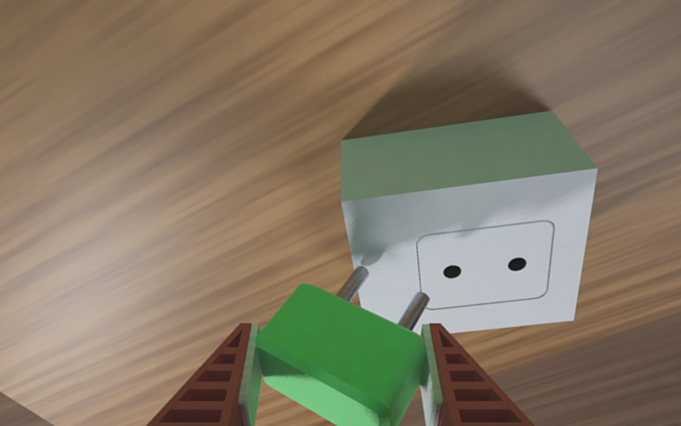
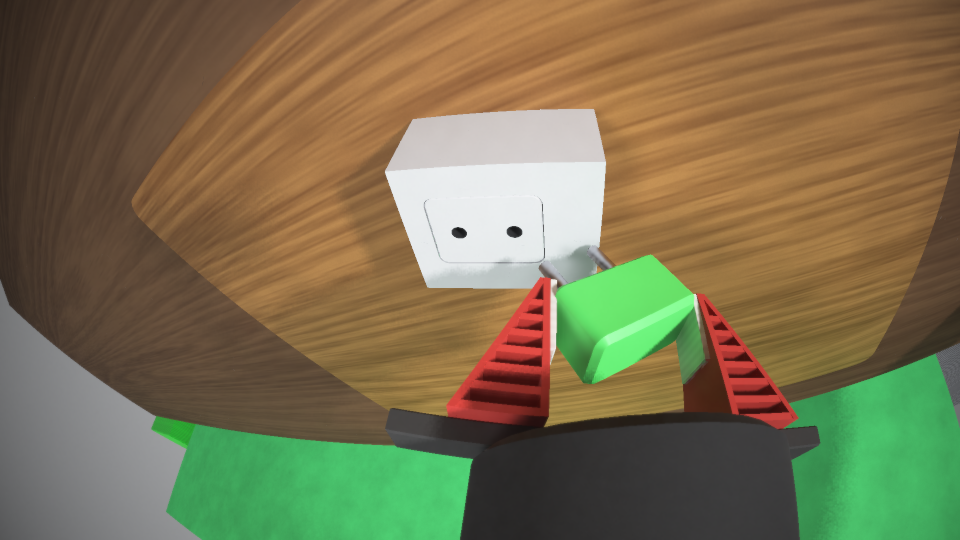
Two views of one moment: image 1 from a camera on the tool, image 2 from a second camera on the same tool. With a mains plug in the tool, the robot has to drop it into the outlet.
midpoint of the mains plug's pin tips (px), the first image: (392, 282)
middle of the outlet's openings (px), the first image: (484, 268)
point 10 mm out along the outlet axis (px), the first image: (492, 292)
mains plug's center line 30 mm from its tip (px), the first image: (337, 364)
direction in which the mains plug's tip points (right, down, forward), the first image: [0.52, -0.60, 0.61]
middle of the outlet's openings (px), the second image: (486, 232)
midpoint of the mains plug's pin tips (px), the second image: (568, 257)
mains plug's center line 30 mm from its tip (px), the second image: (624, 319)
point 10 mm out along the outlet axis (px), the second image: (482, 253)
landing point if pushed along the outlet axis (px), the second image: (567, 242)
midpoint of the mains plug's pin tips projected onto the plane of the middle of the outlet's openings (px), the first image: (390, 266)
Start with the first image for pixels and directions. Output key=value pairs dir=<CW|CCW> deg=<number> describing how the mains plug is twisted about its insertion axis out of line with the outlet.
dir=CW deg=9
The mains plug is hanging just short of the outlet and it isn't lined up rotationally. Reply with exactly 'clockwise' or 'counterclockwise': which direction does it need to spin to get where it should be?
counterclockwise
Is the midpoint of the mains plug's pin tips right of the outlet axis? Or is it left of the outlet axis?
left
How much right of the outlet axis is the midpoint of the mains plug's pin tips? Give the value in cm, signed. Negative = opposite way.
-2.7
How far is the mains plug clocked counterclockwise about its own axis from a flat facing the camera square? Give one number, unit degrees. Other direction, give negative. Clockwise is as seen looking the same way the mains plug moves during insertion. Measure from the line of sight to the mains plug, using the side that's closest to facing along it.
19
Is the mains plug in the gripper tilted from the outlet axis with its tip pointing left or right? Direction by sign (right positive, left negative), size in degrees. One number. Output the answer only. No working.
32
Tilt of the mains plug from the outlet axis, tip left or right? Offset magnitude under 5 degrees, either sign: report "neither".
right
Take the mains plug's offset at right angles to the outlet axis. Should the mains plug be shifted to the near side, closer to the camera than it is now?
No
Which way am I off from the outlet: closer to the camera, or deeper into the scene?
Closer to the camera.
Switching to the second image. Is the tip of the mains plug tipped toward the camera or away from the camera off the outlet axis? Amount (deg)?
away, 6 degrees
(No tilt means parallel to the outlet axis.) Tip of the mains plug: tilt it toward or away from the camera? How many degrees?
Toward, 6°
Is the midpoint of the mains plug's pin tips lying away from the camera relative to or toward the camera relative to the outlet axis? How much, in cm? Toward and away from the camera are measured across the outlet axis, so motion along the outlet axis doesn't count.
away, 0.2 cm
